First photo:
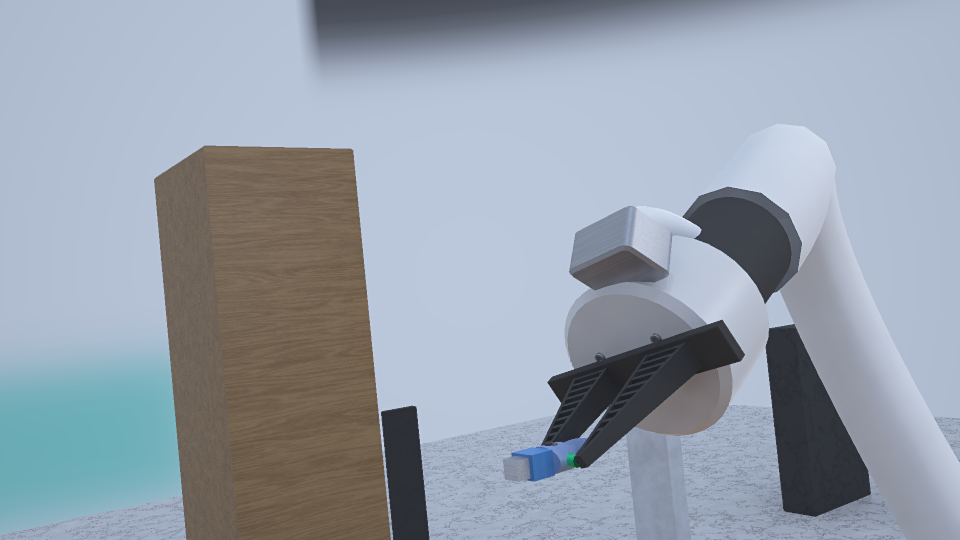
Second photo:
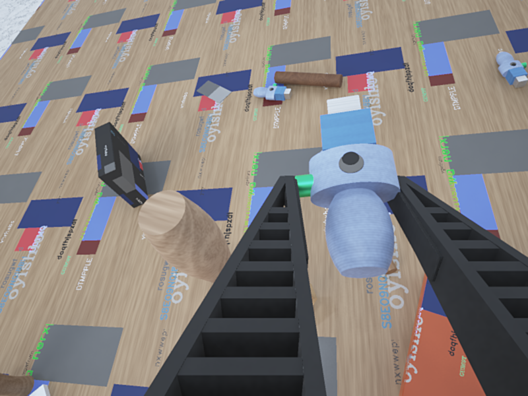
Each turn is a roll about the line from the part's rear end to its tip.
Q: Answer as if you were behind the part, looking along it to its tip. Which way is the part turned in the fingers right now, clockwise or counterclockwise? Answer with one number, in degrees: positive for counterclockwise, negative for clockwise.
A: 14
